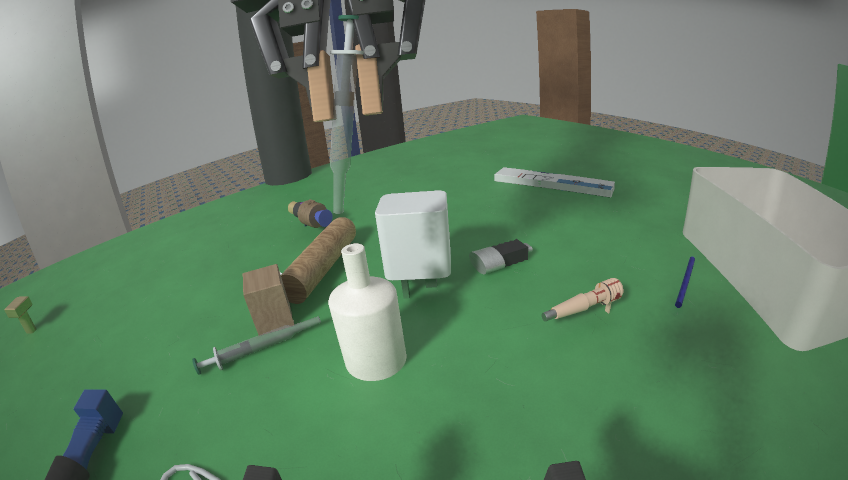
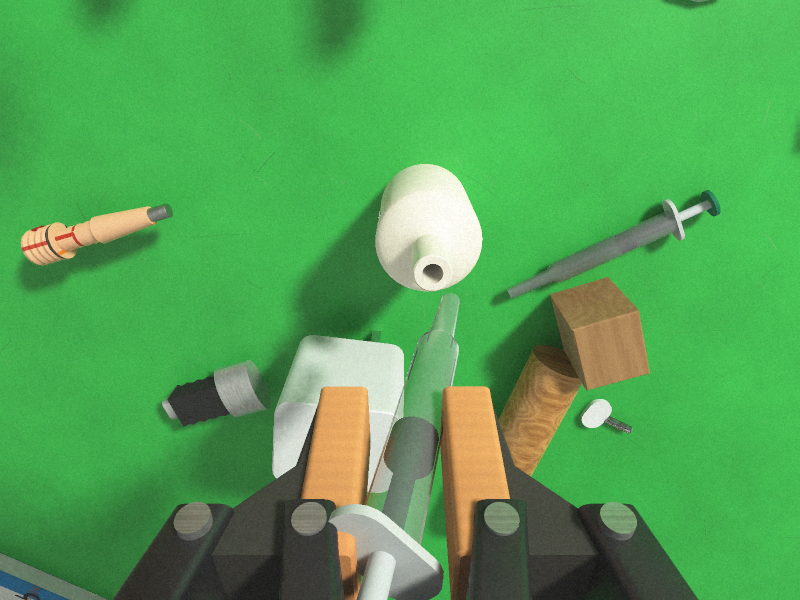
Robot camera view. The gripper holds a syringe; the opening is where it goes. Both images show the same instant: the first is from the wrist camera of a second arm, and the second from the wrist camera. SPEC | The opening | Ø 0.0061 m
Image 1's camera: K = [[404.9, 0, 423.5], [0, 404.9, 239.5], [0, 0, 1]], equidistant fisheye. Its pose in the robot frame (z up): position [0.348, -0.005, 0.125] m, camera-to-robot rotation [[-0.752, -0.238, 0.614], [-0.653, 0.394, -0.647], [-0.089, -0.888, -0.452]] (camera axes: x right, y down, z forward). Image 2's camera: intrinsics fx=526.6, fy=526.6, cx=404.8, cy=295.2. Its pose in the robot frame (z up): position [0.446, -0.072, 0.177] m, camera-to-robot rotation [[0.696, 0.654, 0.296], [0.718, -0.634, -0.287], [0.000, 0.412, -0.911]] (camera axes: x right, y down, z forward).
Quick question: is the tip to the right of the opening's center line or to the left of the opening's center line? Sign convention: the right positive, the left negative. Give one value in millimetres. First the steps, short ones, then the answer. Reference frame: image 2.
Tip at (450, 301), opening at (432, 273)
Gap along the axis ≈ 19.9 mm
Pushed straight in, it lands at (445, 271)
Its miss has a component of 12.5 px to the right
Scale that way ≈ 3.51 px/mm
Offset = 12.5 / 3.51 = 3.6 mm
=> 3.6

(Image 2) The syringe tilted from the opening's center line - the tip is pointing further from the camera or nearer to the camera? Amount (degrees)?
2° nearer

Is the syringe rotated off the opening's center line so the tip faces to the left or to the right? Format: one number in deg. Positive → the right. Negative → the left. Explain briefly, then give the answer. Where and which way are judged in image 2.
Tip at (450, 301)
50 mm back along its center line: (413, 440)
If it were straight, that would be at (474, 429)
The difference has a component of 61.7 px to the left
At about 6.01 px/mm, that's 61.7 / 6.01 = 10.3 mm
Its back end leans asin(10.3 / 50) = 12° that way, so its tip points to the right
=> 12
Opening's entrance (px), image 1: (352, 248)
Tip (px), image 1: (338, 212)
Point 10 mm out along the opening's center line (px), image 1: (349, 230)
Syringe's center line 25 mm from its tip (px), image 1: (340, 158)
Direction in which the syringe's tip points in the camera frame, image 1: [-0.10, 0.92, 0.38]
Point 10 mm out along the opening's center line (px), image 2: (434, 287)
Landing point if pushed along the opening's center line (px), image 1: (345, 250)

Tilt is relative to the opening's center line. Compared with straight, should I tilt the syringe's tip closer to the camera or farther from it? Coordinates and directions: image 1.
Farther from the camera.

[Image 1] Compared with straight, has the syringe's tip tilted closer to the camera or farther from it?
Closer to the camera.
